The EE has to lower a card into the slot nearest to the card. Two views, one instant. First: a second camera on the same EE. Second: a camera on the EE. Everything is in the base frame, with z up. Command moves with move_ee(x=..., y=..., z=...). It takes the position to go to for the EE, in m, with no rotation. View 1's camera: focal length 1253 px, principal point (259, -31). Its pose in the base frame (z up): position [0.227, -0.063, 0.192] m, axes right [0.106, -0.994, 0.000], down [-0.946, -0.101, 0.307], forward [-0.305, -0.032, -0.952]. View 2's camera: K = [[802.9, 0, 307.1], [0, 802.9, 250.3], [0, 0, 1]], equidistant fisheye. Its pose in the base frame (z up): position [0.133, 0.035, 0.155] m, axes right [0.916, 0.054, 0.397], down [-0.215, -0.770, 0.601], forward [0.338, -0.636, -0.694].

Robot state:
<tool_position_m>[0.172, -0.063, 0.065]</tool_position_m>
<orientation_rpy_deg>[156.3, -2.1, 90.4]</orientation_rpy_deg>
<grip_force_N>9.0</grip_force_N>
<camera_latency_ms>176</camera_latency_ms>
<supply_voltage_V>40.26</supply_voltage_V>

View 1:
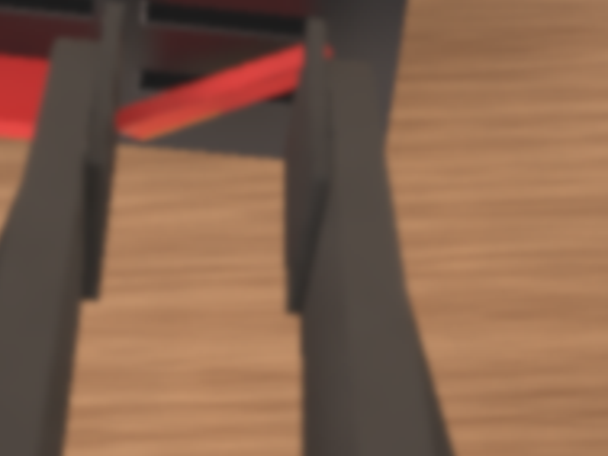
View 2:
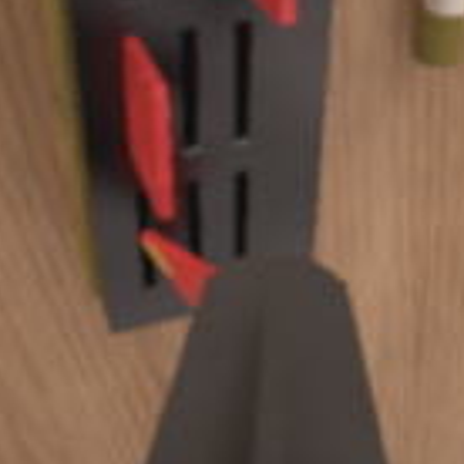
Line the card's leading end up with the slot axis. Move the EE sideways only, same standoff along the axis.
move_ee(x=0.170, y=-0.063, z=0.065)
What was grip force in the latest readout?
9.0 N
